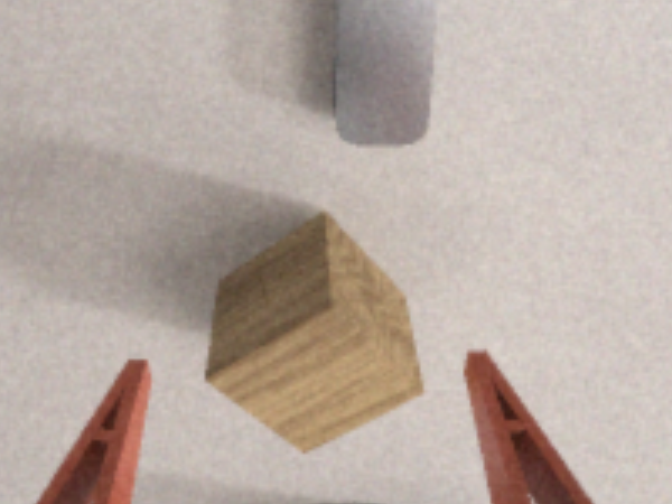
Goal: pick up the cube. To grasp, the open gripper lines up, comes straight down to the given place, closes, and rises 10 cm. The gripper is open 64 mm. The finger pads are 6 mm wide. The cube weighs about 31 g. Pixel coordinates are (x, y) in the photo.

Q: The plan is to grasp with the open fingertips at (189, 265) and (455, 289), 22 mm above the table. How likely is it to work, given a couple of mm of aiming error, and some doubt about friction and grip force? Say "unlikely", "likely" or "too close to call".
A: unlikely
